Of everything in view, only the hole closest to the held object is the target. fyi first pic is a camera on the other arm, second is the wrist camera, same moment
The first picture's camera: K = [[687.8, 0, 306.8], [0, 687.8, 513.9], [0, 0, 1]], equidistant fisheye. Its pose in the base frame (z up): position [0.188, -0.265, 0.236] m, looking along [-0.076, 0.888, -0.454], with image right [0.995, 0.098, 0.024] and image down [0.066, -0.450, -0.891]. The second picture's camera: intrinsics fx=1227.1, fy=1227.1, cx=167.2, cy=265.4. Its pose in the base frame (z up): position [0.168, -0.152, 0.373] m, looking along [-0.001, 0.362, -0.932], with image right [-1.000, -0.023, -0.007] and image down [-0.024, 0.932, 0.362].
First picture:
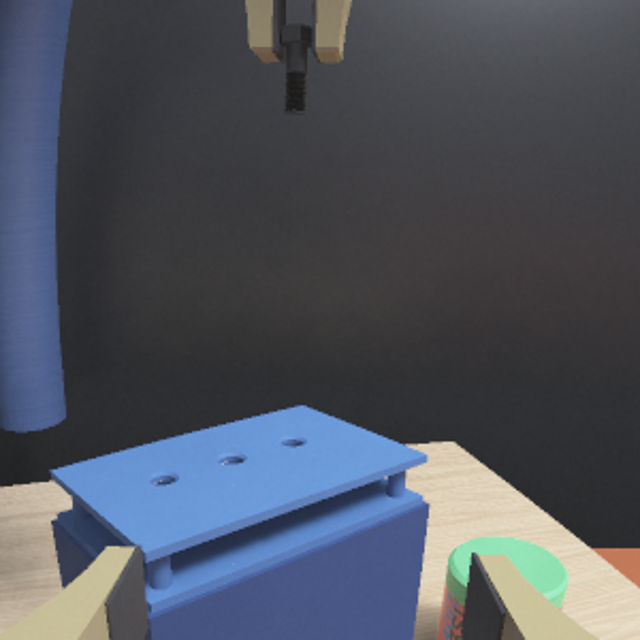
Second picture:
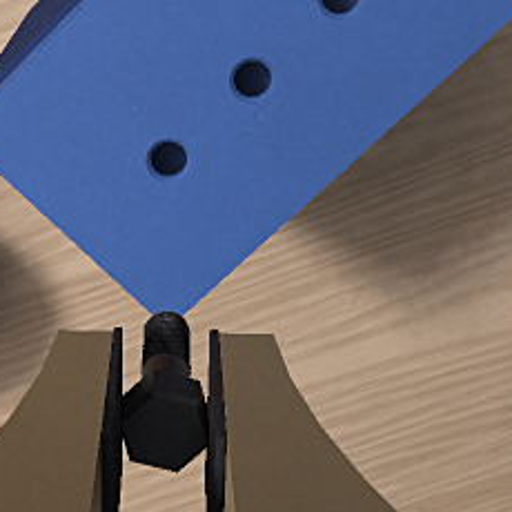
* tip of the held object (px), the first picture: (295, 113)
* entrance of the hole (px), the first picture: (292, 441)
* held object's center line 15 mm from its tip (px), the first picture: (296, 53)
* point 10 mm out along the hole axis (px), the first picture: (292, 406)
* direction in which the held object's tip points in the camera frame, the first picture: [-0.03, 0.90, 0.44]
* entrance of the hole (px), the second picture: (168, 160)
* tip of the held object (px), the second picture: (166, 331)
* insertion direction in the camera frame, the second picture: [0.01, -0.36, 0.93]
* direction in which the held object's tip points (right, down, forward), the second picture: [0.01, -0.38, 0.93]
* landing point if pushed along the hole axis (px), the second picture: (170, 125)
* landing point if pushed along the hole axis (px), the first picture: (288, 449)
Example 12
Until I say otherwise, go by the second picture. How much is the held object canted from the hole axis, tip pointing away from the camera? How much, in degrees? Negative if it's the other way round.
-1.0
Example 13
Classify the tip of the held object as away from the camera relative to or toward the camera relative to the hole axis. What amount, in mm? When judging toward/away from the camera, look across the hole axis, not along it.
6.2 mm toward
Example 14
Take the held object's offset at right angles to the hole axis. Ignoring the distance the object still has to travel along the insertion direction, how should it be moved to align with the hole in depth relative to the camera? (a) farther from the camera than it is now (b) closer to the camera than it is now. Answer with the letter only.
a
